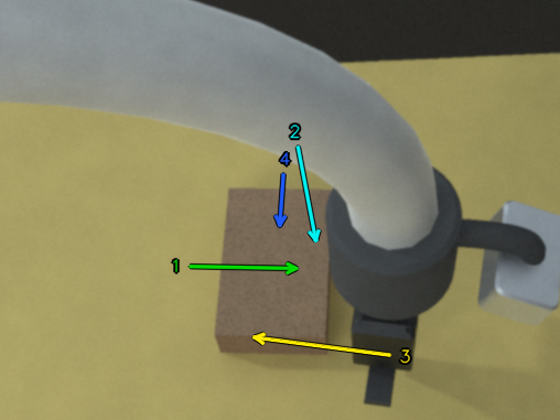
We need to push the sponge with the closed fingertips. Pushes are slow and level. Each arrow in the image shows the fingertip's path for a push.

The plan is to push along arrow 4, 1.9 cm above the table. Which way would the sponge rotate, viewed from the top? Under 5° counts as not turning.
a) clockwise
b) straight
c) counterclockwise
b

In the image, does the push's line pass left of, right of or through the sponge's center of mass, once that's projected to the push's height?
Through it

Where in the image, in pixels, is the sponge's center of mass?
[277, 270]

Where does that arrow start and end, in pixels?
From [283, 174] to [279, 225]
